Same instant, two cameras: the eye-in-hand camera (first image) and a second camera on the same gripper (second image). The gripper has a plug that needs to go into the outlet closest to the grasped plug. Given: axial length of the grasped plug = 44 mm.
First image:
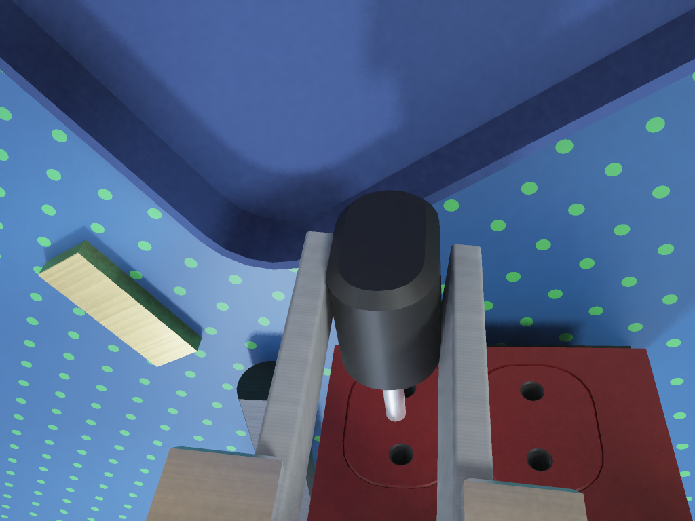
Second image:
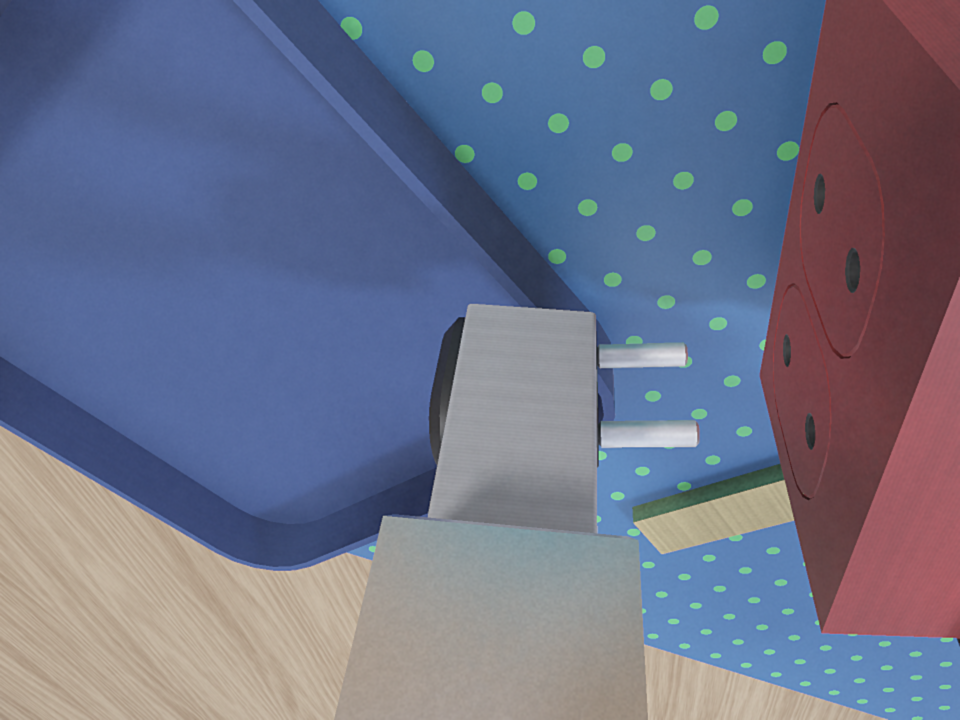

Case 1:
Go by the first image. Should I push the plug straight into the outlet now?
Yes. It's lined up and straight, so slide it straight in.
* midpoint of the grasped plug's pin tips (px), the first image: [398, 378]
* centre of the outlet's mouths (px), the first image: [403, 419]
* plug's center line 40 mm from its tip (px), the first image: [385, 252]
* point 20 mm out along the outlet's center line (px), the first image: [398, 371]
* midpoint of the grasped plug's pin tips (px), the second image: [692, 391]
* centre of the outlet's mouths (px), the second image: [797, 388]
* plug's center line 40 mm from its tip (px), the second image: [465, 395]
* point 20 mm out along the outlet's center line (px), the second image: [676, 390]
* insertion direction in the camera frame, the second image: [0.99, -0.02, -0.17]
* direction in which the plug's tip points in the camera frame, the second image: [0.99, -0.03, -0.17]
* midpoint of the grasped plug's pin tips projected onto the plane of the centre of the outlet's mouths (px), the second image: [798, 389]
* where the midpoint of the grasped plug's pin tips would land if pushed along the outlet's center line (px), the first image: [402, 420]
